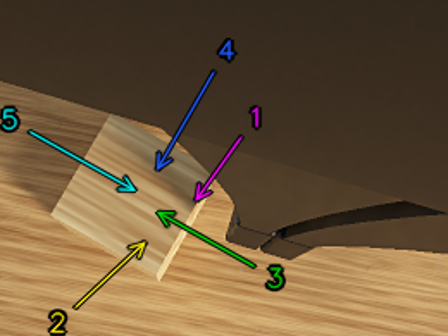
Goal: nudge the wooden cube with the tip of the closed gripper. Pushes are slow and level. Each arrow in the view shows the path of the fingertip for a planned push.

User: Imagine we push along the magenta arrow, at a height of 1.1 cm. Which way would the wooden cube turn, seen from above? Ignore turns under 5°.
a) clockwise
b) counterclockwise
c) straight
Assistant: a
